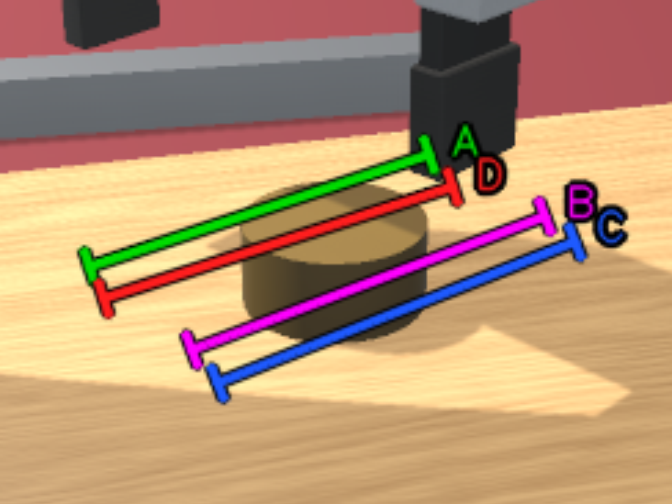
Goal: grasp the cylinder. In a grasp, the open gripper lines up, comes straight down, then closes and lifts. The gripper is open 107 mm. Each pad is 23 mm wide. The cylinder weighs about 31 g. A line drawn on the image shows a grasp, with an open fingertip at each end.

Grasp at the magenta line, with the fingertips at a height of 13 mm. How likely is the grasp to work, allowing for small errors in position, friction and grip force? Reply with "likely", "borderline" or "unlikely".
likely
